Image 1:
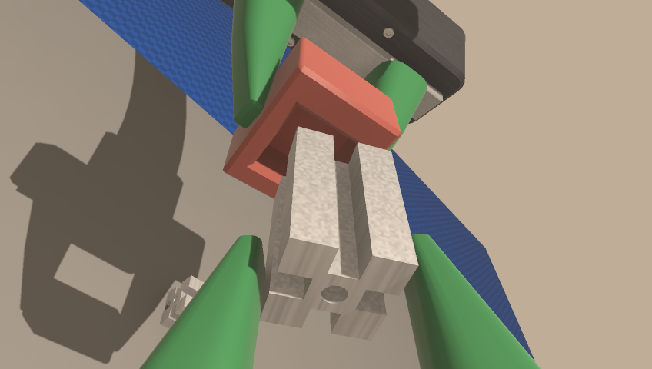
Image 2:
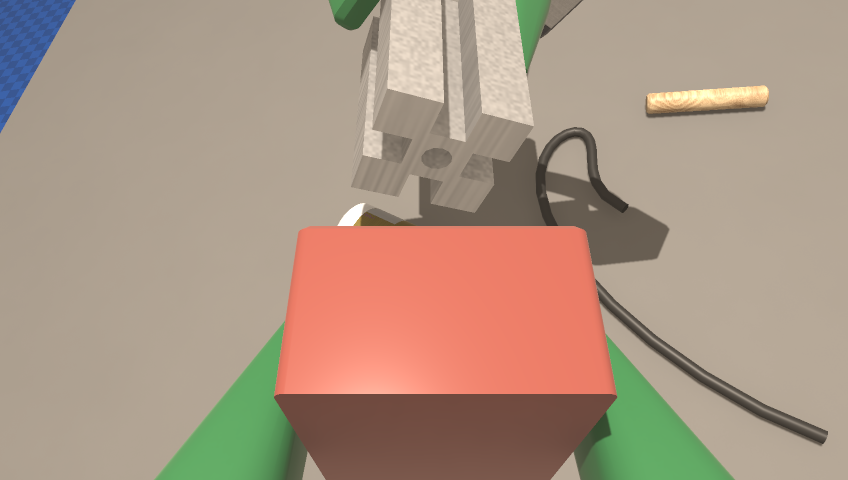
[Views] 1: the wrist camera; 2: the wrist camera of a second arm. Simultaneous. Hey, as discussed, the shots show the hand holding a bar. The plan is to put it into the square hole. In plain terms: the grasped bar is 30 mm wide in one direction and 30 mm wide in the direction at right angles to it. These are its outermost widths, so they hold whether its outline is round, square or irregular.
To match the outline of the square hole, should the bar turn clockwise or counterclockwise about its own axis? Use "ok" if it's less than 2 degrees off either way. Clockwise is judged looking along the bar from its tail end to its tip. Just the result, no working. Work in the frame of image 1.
Clockwise
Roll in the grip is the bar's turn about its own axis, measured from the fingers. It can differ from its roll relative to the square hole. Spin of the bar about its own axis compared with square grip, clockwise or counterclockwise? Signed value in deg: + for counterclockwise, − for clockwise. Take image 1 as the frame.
-18
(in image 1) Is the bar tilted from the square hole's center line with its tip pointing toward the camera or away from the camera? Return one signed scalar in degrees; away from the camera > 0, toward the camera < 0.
0
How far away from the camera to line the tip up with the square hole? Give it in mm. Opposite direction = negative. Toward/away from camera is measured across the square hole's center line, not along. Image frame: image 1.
11.0
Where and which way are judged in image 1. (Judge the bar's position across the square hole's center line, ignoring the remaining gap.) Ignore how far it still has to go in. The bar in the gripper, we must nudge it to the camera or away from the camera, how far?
Away from the camera, 11.0 mm.
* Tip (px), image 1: (330, 177)
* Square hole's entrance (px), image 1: (308, 158)
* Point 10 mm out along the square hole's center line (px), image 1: (308, 173)
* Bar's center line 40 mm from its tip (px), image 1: (333, 271)
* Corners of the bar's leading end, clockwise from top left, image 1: (297, 126), (391, 151), (358, 220), (273, 201)
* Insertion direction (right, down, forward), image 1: [-0.01, -0.60, 0.80]
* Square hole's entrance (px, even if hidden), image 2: (435, 304)
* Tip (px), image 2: (436, 158)
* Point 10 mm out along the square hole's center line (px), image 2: (435, 262)
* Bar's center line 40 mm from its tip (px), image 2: (434, 37)
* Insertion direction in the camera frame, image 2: [0.00, 0.83, -0.56]
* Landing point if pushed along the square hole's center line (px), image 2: (438, 270)
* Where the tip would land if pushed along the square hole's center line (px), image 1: (328, 133)
